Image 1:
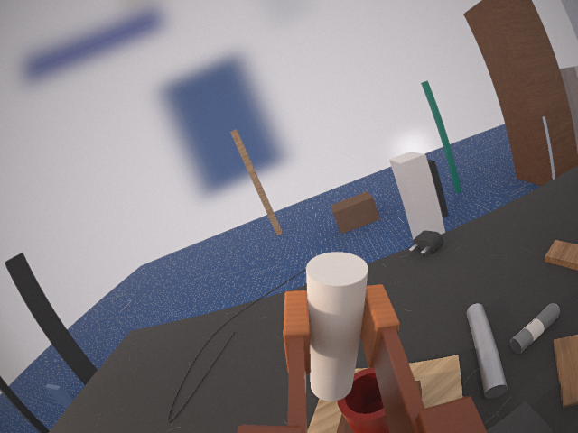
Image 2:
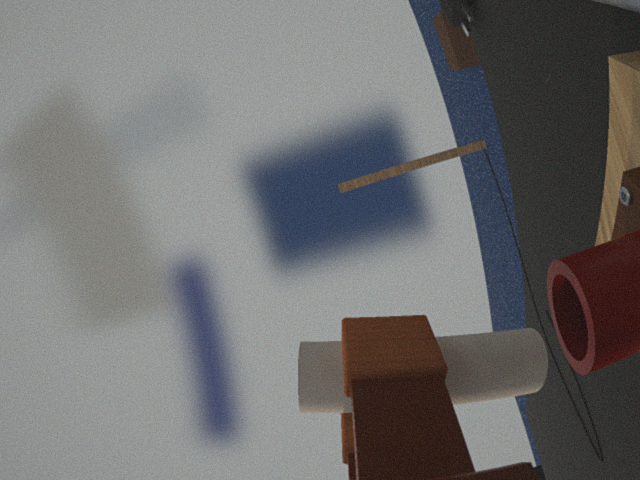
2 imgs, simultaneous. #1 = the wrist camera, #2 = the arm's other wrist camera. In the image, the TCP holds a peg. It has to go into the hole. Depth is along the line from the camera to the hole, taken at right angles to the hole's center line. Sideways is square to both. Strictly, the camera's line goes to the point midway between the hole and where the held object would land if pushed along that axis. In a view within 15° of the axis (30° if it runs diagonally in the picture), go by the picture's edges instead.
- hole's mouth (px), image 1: (369, 392)
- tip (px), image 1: (331, 383)
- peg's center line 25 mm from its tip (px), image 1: (333, 356)
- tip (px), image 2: (530, 360)
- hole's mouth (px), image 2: (568, 317)
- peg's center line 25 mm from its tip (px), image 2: (463, 369)
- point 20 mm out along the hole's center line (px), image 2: (509, 337)
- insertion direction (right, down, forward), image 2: [0.93, -0.28, -0.26]
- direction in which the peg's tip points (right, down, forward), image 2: [1.00, -0.02, -0.02]
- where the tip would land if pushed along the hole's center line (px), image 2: (562, 349)
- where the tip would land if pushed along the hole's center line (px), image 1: (338, 395)

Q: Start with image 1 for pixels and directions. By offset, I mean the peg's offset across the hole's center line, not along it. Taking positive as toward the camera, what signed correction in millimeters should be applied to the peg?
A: +8 mm

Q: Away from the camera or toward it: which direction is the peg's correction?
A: Toward the camera.

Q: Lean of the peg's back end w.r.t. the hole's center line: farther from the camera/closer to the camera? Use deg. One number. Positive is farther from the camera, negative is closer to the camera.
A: -11

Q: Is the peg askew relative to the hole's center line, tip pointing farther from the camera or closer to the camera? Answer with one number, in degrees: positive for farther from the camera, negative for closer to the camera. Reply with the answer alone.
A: 11

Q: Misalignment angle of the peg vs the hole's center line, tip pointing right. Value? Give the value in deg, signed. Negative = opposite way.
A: -17

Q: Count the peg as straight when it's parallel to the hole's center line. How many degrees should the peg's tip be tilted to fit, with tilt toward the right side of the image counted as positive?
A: 17°

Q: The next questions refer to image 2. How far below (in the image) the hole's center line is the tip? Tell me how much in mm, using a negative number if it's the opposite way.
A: 9

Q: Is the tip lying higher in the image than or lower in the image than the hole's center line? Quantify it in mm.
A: 9 mm lower
